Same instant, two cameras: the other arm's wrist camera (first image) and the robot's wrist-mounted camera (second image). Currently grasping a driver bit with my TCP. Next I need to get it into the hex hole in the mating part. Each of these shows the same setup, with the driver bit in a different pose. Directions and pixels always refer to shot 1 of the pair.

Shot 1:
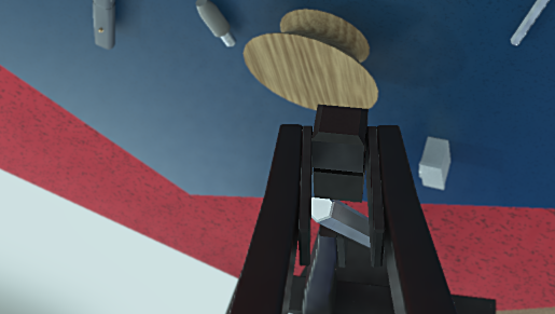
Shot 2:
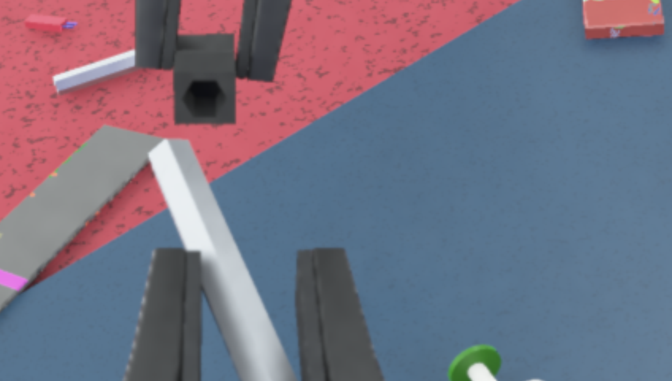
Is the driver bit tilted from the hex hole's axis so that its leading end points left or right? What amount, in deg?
22° left
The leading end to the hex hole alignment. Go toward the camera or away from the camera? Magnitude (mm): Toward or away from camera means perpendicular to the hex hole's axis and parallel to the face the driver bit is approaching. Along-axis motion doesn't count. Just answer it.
3.8 mm toward
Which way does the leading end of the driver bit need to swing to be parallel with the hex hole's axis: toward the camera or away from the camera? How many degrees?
19° away
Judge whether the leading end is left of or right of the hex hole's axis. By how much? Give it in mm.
5.3 mm left
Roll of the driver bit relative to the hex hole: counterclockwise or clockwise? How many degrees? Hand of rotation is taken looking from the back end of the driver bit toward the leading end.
19° clockwise
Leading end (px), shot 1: x=320, y=206
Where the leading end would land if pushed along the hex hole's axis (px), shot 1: x=318, y=169

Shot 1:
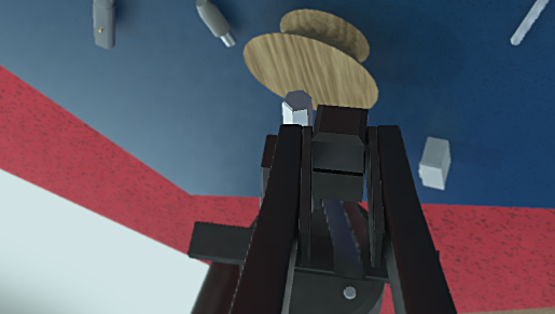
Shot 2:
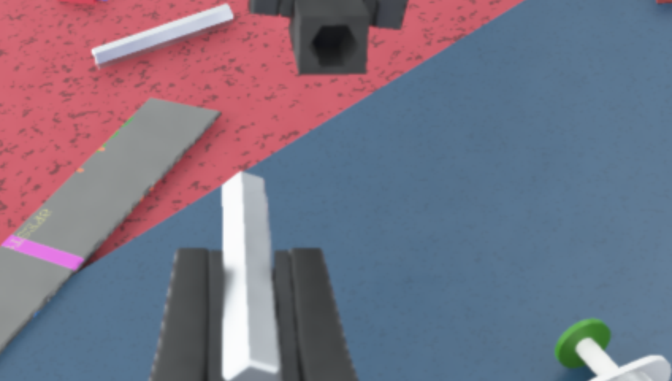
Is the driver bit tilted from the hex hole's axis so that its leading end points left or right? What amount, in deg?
1° right
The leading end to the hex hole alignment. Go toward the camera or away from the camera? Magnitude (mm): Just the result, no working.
28.2 mm toward
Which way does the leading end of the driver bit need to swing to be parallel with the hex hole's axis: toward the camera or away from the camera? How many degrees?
0°
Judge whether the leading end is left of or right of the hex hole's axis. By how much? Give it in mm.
10.2 mm left
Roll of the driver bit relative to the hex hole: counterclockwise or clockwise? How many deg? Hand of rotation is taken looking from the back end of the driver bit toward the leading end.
19° clockwise
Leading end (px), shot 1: x=297, y=99
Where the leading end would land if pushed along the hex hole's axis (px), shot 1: x=296, y=95

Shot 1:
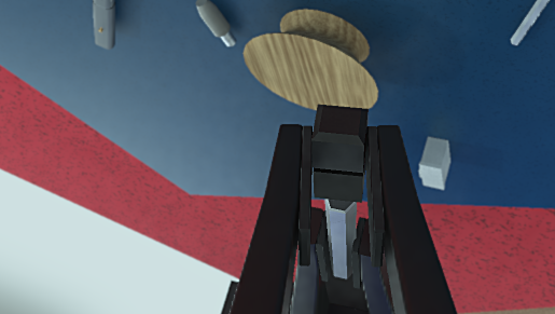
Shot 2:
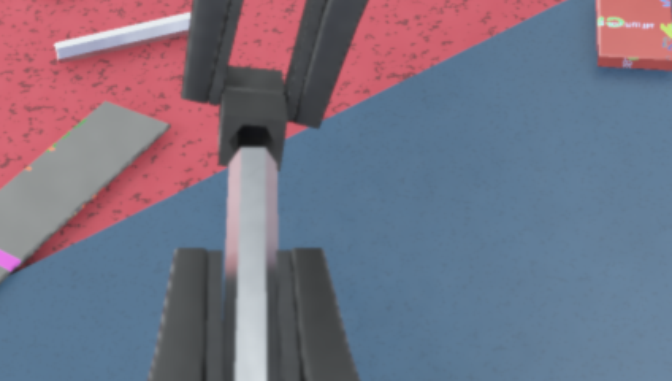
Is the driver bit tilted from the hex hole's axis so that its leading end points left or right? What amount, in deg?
1° left
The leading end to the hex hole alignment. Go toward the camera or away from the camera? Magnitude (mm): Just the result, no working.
0.0 mm
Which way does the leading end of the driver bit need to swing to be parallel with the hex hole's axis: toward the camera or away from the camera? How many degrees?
10° away
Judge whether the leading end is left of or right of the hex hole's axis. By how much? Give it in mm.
0.0 mm
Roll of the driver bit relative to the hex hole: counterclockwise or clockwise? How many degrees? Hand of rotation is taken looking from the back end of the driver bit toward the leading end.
6° counterclockwise
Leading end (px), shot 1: x=340, y=198
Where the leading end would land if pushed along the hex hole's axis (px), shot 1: x=340, y=182
